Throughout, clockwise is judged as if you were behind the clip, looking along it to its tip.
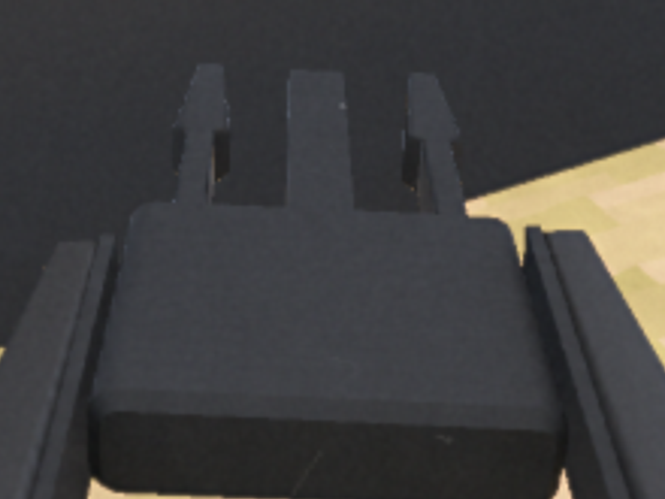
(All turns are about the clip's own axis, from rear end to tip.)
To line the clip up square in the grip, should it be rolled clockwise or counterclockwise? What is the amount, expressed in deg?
Counterclockwise, 5°
